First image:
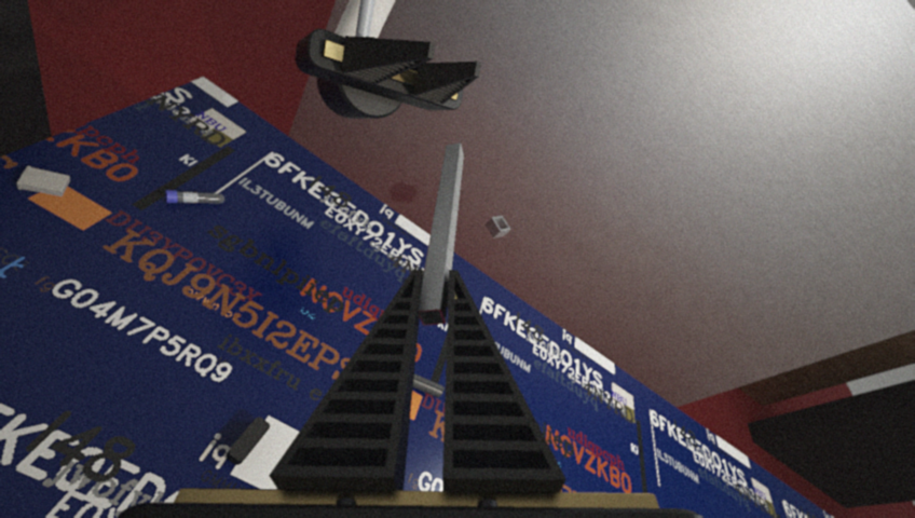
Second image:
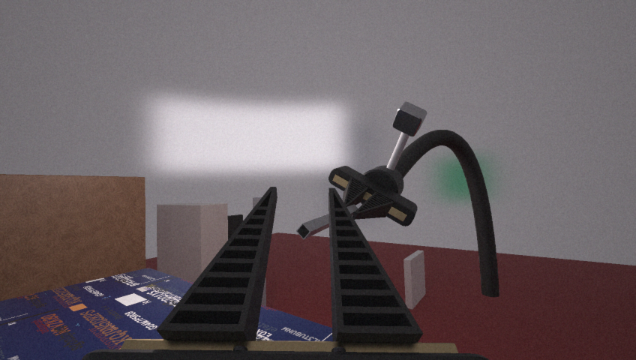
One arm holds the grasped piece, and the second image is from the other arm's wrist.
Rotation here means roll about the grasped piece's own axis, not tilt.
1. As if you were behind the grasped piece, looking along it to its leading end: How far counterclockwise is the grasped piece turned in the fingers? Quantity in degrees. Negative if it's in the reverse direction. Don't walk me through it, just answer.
13
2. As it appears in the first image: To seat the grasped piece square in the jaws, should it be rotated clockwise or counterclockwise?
Clockwise
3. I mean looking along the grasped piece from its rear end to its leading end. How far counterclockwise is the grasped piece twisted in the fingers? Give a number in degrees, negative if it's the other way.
13
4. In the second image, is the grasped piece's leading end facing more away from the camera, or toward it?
Toward
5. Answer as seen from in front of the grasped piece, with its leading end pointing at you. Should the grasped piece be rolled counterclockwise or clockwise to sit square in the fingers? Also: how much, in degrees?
13 deg counterclockwise
